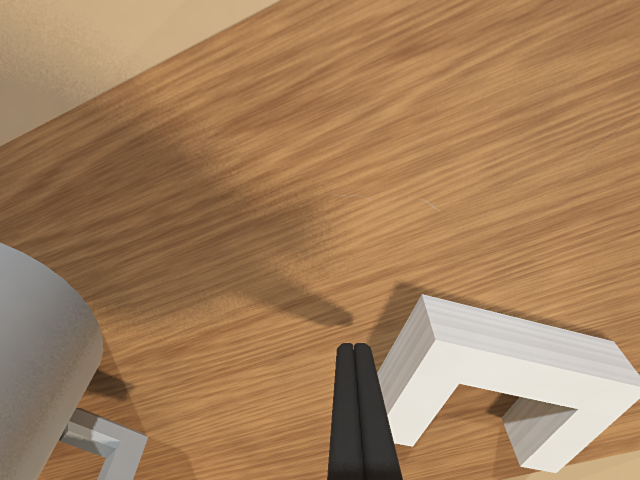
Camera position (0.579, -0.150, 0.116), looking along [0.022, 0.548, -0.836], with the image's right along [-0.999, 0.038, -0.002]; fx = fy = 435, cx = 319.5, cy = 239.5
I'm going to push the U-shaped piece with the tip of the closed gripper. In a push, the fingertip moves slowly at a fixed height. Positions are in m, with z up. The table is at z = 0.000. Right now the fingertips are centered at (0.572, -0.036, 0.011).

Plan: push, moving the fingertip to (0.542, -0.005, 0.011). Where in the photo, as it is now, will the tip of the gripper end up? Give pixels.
(432, 402)

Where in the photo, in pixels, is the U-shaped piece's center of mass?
(501, 380)

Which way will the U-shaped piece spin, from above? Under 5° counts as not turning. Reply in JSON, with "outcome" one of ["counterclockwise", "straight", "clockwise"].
{"outcome": "counterclockwise"}
